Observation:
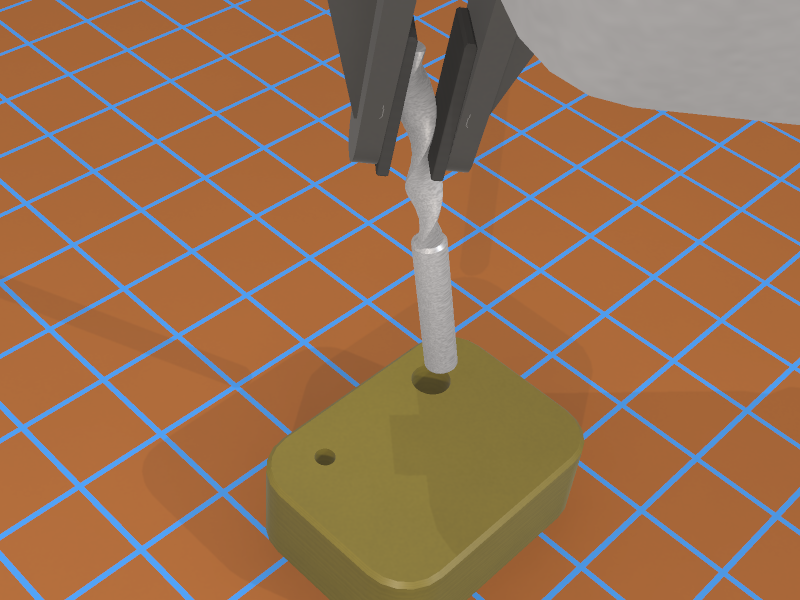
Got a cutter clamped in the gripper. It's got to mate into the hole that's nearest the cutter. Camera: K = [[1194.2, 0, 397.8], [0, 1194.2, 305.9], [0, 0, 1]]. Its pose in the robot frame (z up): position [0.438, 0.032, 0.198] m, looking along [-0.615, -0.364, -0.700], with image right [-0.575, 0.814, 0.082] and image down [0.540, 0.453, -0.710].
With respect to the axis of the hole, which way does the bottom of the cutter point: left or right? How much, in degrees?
right, 10 degrees
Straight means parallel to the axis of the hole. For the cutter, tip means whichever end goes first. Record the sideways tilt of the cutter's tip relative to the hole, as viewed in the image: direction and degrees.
Right, 10°
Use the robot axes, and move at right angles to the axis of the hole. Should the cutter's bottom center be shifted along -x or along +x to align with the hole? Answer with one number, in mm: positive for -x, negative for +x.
3.1
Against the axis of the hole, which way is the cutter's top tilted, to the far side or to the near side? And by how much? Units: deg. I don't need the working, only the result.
near side, 2 degrees
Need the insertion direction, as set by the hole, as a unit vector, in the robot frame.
[0.00, 0.00, -1.00]
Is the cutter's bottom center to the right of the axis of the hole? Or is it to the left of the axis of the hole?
right
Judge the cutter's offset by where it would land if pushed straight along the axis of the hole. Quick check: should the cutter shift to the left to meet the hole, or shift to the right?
It should shift to the left.
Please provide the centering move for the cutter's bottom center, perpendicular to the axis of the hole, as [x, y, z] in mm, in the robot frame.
[-3.1, -3.3, 0.0]
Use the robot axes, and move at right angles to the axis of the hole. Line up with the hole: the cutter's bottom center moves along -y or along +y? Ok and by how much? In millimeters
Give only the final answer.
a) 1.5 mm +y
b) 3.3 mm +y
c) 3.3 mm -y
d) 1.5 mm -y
c
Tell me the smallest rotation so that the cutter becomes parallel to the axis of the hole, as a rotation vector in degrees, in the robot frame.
[-8, -6, 0]
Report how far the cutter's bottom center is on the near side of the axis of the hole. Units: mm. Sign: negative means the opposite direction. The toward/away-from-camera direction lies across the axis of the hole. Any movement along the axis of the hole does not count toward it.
4.3
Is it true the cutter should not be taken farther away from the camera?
No
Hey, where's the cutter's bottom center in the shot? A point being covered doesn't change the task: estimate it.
(441, 363)
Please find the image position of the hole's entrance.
(431, 379)
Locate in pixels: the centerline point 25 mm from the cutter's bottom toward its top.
(432, 269)
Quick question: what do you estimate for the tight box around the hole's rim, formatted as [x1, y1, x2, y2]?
[411, 364, 450, 394]
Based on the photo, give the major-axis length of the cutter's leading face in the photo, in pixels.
26 px
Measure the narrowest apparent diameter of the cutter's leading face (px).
19 px
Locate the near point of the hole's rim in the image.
(428, 394)
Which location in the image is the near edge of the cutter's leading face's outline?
(439, 373)
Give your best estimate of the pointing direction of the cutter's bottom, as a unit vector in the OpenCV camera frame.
[0.09, 0.71, 0.70]
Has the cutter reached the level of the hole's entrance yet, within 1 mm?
no
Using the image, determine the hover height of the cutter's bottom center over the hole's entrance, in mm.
9.7 mm
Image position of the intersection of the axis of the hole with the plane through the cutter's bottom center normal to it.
(436, 346)
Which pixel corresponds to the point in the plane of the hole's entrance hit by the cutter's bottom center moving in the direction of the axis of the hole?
(436, 396)
